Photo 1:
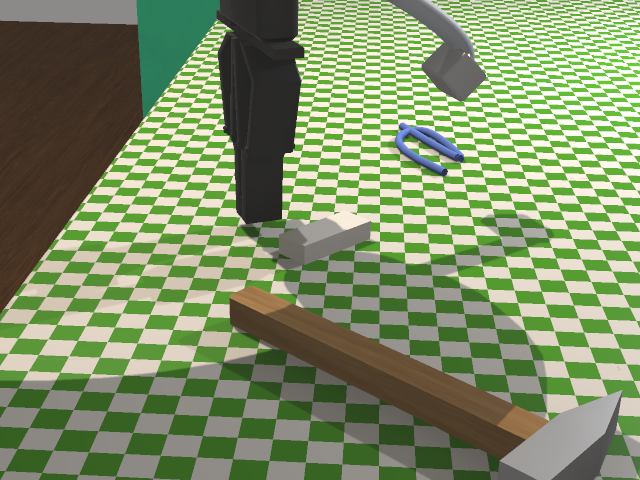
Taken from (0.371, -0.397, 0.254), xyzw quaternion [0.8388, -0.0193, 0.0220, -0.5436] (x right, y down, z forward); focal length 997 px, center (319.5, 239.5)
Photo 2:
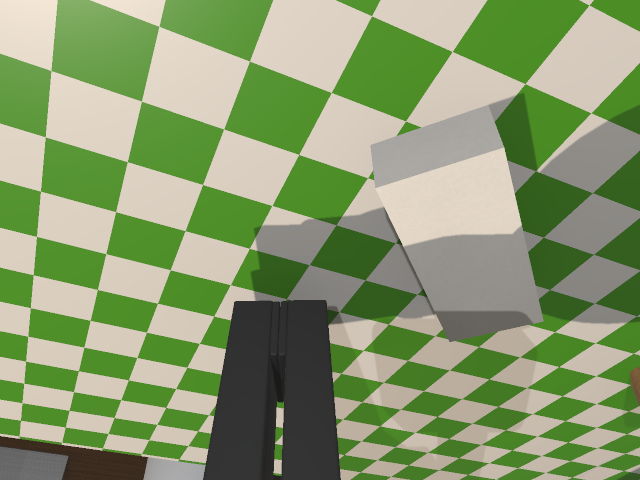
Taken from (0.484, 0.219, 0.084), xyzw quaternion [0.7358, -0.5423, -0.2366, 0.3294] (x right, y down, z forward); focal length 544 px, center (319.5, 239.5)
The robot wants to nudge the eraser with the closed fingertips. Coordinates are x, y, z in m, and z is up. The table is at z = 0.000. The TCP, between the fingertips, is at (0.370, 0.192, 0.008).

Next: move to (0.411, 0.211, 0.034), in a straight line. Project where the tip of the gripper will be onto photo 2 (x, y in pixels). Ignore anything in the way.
(229, 309)

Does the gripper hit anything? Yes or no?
No
